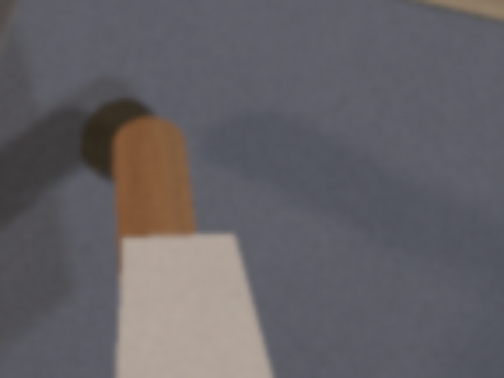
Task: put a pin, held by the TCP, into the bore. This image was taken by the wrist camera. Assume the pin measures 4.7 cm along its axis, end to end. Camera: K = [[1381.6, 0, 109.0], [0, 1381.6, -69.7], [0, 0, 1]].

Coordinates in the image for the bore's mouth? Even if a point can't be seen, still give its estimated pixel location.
(122, 140)
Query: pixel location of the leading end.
(149, 143)
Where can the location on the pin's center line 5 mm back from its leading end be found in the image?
(152, 185)
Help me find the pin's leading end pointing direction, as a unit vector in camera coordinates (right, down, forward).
[-0.03, -0.50, 0.86]
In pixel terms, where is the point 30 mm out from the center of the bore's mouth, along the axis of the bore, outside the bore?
(272, 275)
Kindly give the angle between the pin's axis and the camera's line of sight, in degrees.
39
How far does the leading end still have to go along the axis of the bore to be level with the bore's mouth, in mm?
6.4 mm
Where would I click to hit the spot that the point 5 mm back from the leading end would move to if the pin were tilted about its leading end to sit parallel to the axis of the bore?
(171, 161)
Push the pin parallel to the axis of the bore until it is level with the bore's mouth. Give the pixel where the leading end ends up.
(123, 121)
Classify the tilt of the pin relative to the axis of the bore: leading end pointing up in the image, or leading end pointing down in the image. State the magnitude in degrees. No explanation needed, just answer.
22° up
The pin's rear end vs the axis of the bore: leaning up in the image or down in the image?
Down
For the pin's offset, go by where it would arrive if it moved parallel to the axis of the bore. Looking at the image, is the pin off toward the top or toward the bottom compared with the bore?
It's off toward the top of the image.
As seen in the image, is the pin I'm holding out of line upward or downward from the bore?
upward
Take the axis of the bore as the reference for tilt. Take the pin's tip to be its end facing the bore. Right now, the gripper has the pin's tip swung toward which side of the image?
Right
